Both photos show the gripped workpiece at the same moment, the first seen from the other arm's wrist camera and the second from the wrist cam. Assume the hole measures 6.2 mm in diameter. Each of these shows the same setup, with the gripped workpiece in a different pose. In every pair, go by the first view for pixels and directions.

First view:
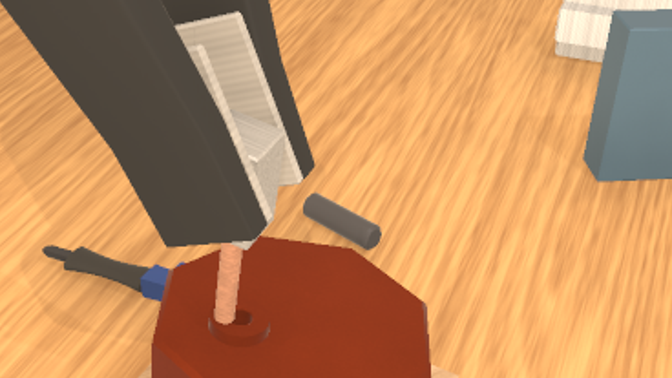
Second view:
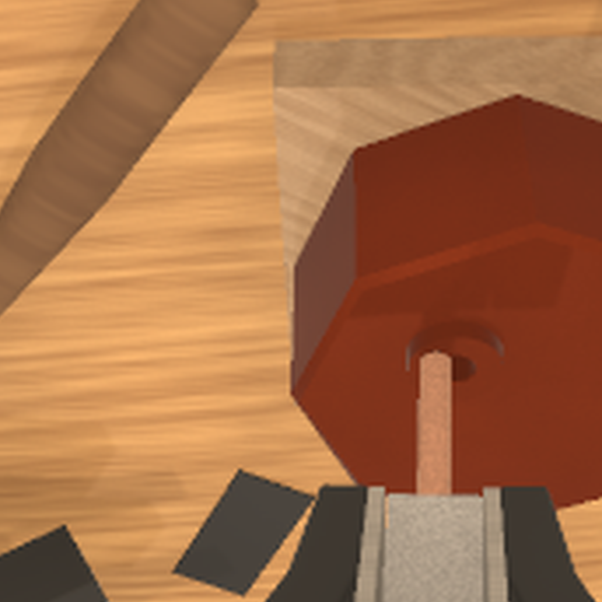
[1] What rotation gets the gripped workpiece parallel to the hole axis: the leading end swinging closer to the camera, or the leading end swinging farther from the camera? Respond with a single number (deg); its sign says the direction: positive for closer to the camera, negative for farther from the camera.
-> 3.7

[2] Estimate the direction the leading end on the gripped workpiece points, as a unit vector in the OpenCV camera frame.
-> [-0.18, 0.63, 0.75]

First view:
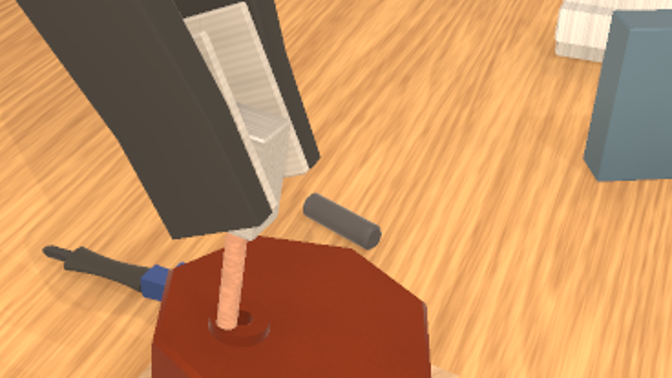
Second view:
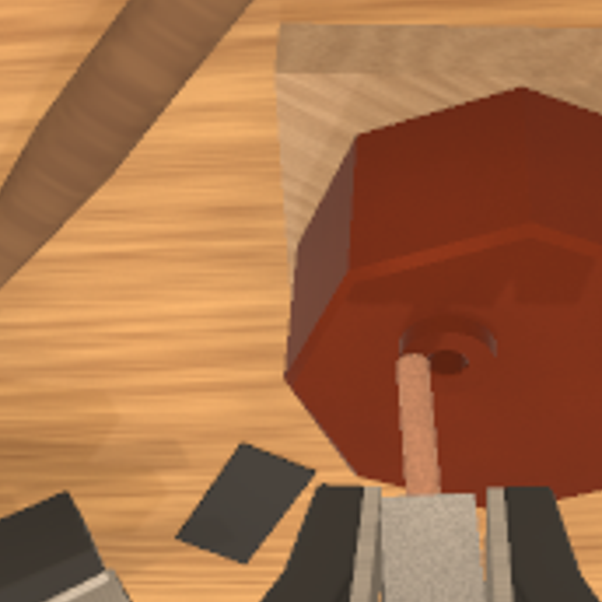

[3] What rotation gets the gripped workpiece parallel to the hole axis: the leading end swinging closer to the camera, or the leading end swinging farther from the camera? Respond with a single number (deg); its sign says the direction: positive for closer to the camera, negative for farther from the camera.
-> -4.7

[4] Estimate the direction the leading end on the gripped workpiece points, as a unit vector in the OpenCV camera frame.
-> [-0.18, 0.74, 0.65]

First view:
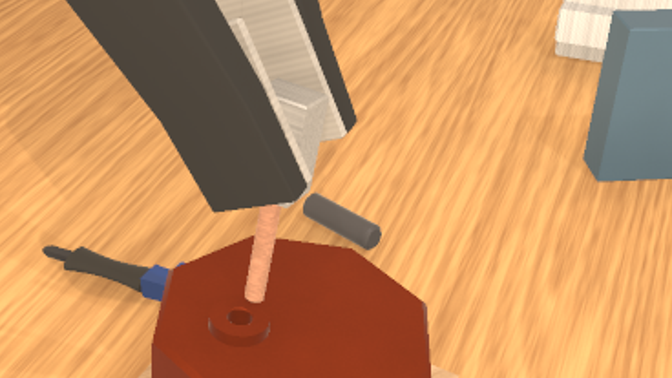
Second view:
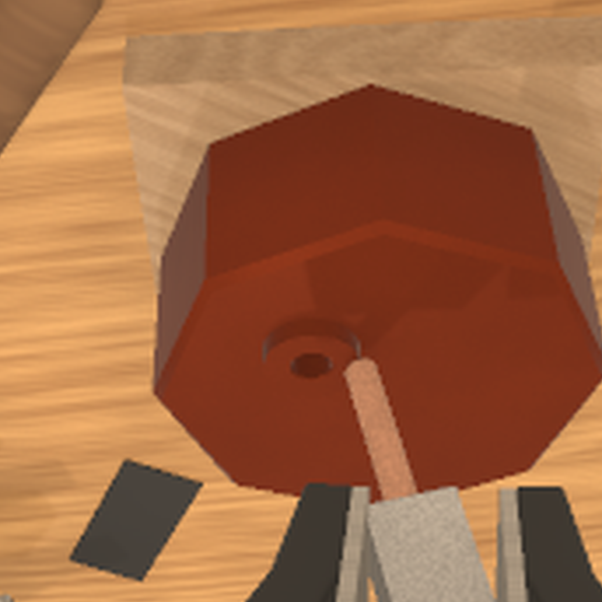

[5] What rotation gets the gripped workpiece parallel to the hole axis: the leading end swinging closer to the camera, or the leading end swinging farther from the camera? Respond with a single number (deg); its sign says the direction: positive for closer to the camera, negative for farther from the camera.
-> -10.2

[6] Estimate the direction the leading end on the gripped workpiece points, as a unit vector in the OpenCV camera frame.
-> [-0.22, 0.79, 0.57]

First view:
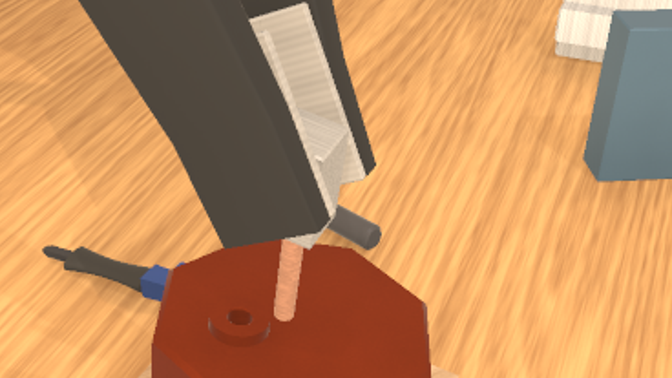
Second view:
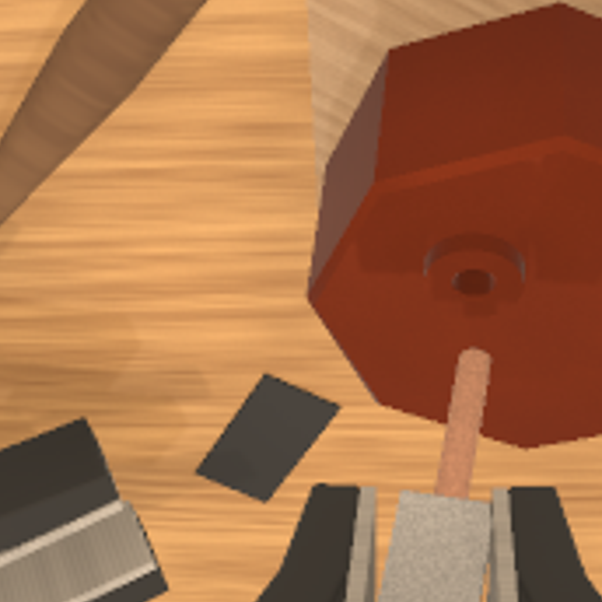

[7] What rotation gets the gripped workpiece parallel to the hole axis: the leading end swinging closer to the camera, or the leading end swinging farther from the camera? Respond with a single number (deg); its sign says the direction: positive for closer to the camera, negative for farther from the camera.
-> 5.8

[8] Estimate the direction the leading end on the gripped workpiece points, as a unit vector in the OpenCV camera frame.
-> [-0.15, 0.61, 0.78]
